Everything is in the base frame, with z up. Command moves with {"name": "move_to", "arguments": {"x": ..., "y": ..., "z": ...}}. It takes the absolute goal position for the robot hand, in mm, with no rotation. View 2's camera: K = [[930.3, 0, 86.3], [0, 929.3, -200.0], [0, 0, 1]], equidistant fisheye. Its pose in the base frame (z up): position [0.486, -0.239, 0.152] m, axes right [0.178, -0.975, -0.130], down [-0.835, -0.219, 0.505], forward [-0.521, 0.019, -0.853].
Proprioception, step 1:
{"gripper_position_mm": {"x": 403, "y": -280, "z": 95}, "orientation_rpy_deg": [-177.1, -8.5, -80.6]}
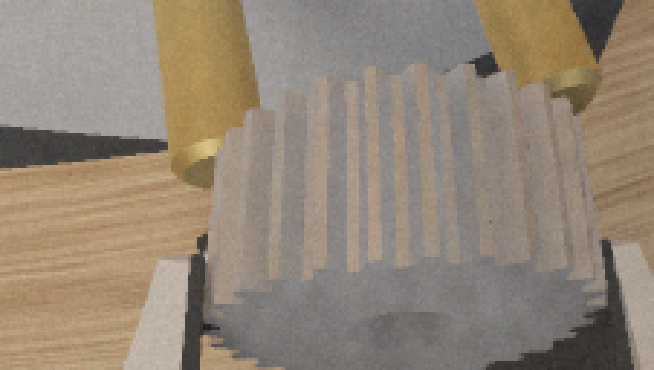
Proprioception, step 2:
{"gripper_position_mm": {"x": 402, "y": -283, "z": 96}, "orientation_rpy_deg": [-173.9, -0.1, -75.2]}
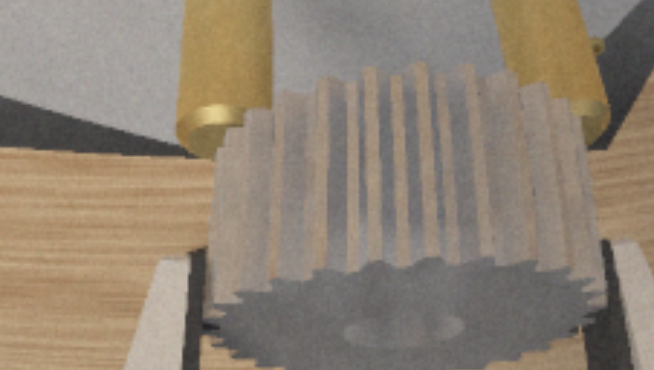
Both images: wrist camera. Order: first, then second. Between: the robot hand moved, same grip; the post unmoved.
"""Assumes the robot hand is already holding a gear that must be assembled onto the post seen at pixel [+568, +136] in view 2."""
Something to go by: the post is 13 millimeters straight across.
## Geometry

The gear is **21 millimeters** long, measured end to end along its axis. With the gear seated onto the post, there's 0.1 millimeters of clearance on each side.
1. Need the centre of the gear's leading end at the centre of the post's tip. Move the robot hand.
{"name": "move_to", "arguments": {"x": 401, "y": -310, "z": 87}}
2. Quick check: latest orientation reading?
[-173.9, -0.1, -75.2]
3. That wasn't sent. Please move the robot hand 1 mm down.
{"name": "move_to", "arguments": {"x": 402, "y": -283, "z": 95}}
